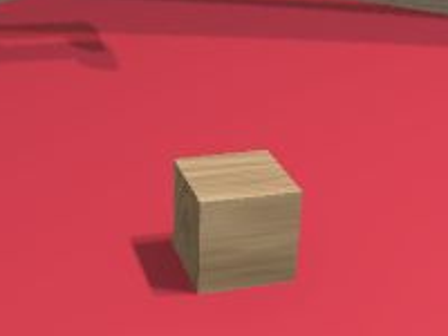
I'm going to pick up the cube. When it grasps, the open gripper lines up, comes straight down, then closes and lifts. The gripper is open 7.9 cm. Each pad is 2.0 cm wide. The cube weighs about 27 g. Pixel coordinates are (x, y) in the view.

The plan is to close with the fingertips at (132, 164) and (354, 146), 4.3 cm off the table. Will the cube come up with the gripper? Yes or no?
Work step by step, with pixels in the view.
Way in: clear.
Between the pads: nothing. They close 0.8 cm short of it.
Answer: No
